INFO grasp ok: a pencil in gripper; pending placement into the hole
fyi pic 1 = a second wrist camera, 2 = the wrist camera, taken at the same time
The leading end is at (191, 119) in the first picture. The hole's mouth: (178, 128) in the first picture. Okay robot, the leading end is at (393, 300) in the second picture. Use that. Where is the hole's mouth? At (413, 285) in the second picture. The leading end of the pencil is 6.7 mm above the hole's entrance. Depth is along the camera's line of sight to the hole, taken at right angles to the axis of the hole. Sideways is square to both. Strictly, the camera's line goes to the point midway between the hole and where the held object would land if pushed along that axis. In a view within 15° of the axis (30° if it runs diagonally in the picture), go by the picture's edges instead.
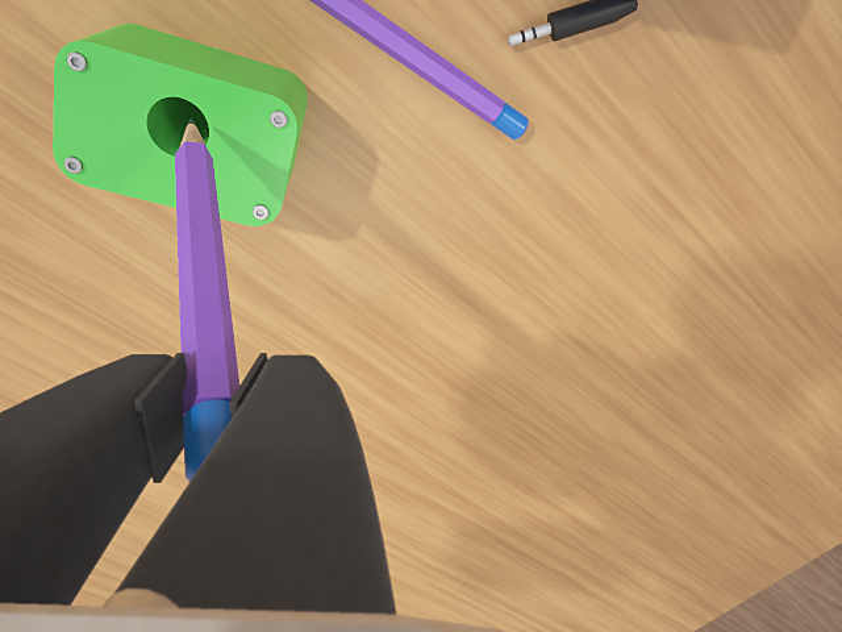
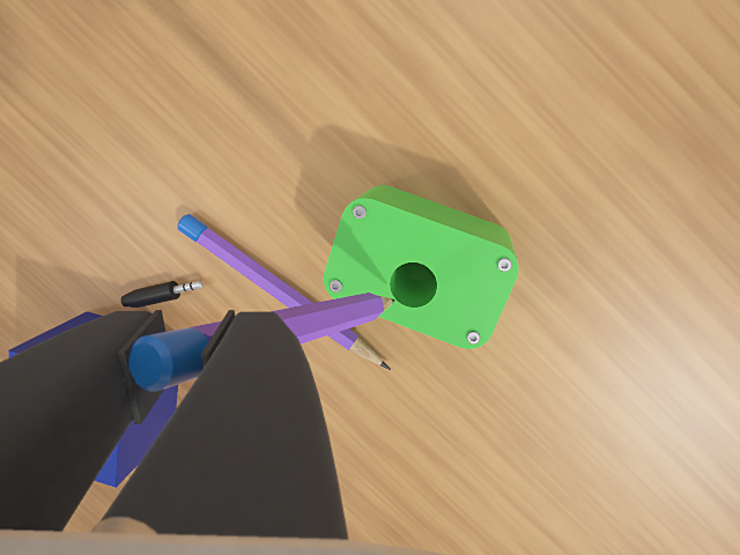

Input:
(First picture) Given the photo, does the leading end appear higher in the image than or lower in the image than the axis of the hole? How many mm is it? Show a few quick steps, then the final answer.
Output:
Leading end at (191, 119), hole at (178, 128)
Gap along the axis ≈ 6.7 mm
Pushed straight in, it lands at (197, 113)
Its miss has a component of 14.3 px up in the image
Scale that way ≈ 3.86 px/mm
Offset = 14.3 / 3.86 = 3.7 mm
Answer: higher, 3.7 mm
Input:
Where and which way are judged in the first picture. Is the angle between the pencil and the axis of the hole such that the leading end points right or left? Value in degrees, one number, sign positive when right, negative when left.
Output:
-12
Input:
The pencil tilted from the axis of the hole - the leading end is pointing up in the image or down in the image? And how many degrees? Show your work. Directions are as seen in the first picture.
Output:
Leading end at (191, 119)
50 mm back along its center line: (199, 229)
If it were straight, that would be at (129, 184)
The difference has a component of 51.5 px down in the image
At about 4.94 px/mm, that's 51.5 / 4.94 = 10.4 mm
Its rear end leans asin(10.4 / 50) = 12° that way, so its leading end points up in the image
Answer: up, 12 degrees
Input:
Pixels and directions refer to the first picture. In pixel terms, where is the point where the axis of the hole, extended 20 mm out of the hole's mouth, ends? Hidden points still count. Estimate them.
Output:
(157, 149)
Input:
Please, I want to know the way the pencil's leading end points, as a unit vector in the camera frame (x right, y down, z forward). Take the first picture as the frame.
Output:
[-0.29, -0.66, 0.69]
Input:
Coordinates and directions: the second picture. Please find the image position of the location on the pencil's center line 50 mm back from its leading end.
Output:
(326, 318)
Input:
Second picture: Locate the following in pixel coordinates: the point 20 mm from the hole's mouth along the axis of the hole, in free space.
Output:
(406, 303)
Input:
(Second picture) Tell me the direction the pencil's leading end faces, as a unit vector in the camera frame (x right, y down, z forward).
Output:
[0.38, -0.05, 0.92]
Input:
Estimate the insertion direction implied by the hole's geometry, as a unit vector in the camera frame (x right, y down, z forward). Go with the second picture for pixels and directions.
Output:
[0.18, -0.28, 0.94]
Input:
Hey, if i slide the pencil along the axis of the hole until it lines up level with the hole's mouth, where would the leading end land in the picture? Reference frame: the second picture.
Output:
(396, 294)
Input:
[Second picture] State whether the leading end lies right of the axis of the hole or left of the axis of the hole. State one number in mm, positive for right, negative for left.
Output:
-4.1
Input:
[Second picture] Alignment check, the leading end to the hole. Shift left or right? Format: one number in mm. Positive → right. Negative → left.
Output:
4.1
